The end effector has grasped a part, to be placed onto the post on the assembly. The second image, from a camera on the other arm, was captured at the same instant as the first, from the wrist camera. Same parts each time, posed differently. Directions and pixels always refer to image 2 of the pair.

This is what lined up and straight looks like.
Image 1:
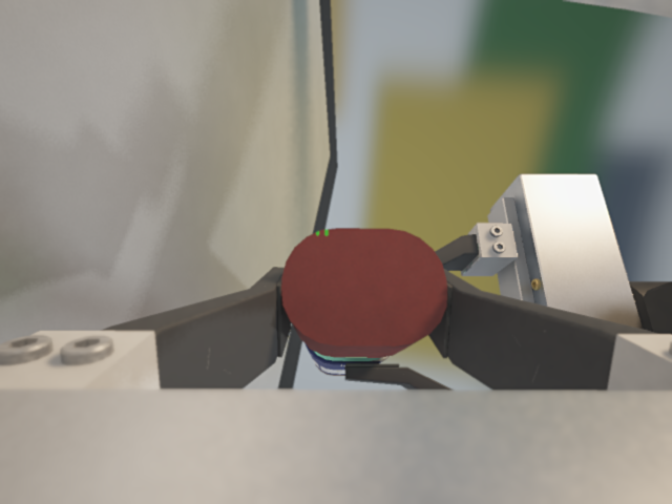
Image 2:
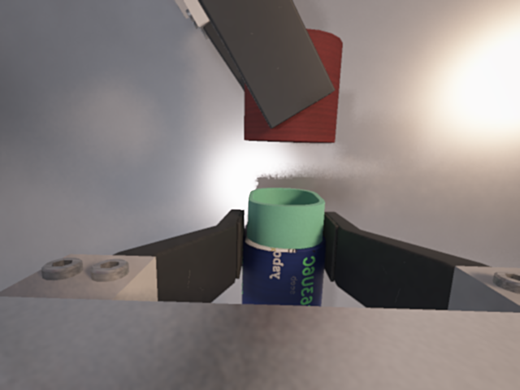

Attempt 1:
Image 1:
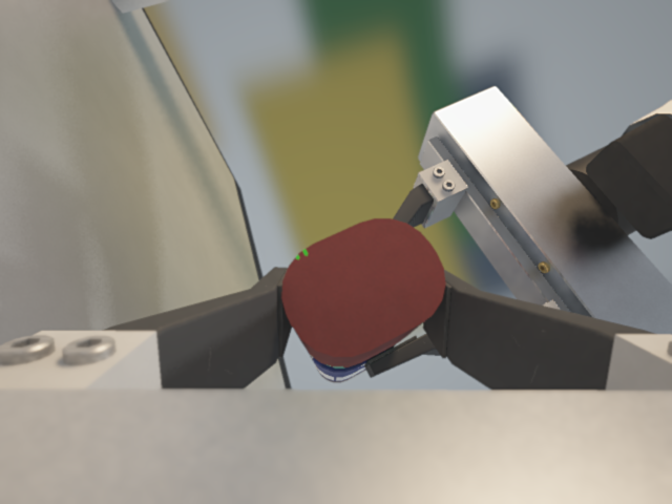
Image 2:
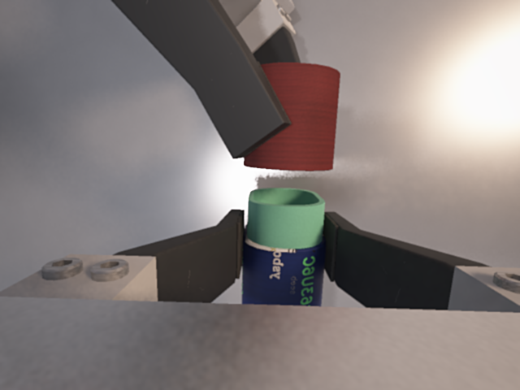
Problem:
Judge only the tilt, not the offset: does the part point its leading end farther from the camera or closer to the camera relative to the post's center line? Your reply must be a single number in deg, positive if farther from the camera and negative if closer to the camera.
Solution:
0

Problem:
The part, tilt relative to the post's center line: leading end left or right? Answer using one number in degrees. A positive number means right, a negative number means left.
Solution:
0

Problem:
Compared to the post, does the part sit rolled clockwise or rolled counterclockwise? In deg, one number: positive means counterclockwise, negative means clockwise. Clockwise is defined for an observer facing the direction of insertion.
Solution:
0
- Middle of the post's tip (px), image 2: [284, 195]

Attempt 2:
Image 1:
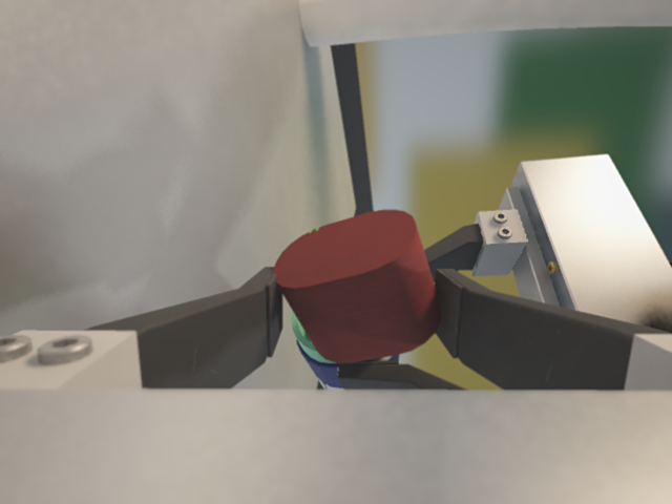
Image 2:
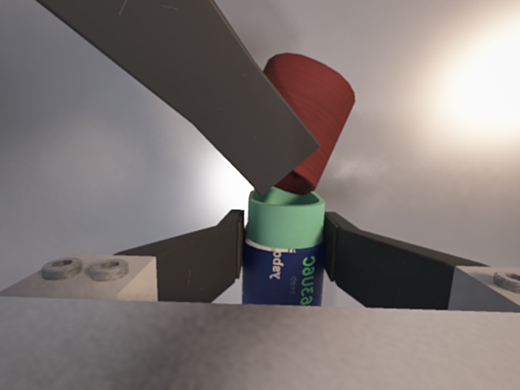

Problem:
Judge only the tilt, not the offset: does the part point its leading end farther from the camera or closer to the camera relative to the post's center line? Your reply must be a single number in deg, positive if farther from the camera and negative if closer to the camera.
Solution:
-18

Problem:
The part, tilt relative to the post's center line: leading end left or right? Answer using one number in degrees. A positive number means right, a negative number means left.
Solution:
-23

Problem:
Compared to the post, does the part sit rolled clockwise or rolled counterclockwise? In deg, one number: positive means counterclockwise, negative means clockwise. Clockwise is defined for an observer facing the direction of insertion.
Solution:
0
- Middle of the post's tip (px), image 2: [284, 195]
